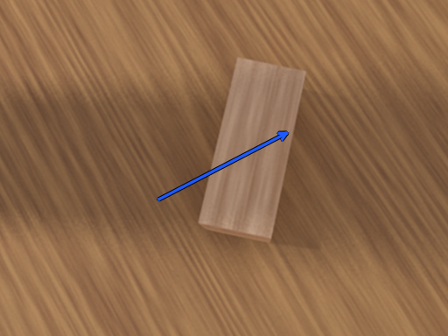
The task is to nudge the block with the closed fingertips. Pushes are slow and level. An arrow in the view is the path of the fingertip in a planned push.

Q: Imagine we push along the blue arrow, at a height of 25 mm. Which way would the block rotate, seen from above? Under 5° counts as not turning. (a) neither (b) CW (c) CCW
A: c
